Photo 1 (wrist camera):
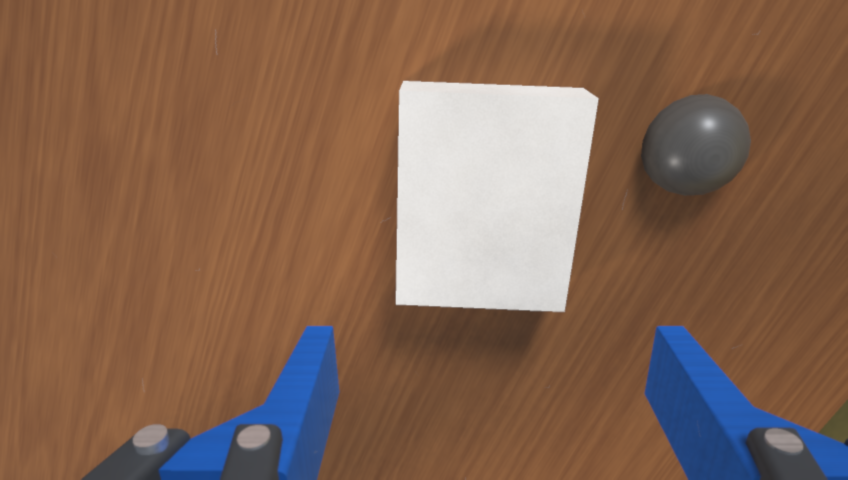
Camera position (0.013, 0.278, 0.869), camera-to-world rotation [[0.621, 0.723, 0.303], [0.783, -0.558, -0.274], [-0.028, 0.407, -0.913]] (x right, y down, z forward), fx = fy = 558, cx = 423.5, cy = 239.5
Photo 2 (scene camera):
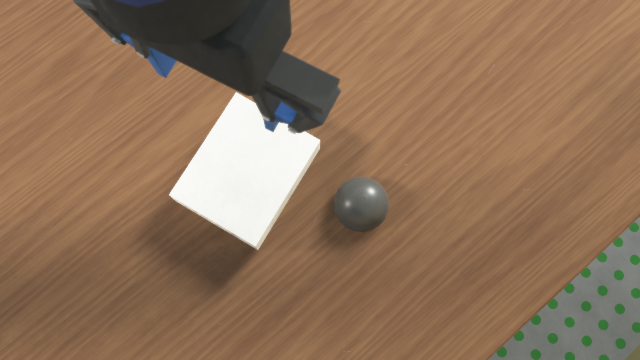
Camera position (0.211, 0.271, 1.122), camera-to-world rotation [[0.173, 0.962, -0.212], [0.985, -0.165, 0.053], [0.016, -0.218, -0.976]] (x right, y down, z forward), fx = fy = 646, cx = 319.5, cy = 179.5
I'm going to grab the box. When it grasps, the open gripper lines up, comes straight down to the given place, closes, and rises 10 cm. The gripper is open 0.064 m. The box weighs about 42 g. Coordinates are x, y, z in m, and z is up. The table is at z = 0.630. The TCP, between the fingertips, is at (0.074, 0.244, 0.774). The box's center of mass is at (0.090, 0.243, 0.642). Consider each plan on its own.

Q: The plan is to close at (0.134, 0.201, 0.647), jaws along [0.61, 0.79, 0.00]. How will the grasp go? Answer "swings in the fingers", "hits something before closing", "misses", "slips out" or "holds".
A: misses

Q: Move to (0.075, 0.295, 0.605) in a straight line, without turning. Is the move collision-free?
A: No.

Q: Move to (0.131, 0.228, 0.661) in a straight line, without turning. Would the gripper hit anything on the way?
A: No.

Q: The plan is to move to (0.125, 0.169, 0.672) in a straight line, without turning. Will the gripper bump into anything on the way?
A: No

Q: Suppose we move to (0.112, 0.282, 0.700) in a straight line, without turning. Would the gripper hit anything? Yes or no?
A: No
